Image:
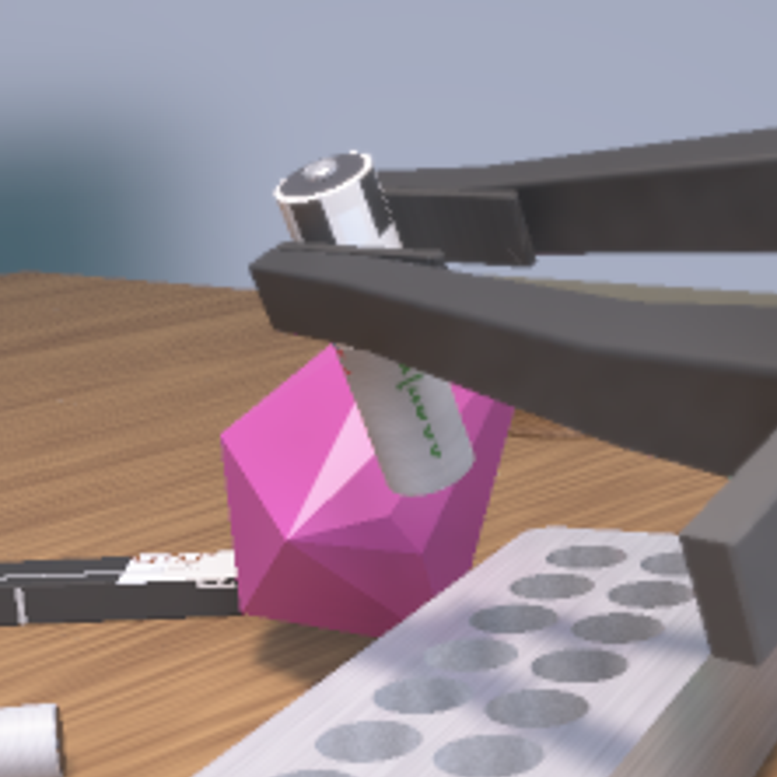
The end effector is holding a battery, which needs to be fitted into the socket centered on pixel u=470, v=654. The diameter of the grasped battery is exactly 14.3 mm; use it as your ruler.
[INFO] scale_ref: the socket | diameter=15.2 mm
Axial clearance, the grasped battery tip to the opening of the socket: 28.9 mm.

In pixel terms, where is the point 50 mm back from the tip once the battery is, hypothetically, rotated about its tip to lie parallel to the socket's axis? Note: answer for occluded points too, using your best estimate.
[411, 137]

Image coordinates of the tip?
[430, 471]

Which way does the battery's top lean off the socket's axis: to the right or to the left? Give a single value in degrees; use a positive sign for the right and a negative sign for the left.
-15

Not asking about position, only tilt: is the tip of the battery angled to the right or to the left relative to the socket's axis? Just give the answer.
right

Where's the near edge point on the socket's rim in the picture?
[472, 671]

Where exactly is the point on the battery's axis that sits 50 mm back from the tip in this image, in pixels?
[322, 174]

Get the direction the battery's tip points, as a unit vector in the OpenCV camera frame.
[0.31, 0.77, 0.56]

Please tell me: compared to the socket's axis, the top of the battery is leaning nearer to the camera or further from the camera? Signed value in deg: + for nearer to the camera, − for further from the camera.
16

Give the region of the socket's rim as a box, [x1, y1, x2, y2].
[423, 638, 518, 671]

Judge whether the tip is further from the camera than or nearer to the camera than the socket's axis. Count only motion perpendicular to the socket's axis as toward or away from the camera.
further

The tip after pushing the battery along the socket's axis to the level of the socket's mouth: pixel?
[441, 645]
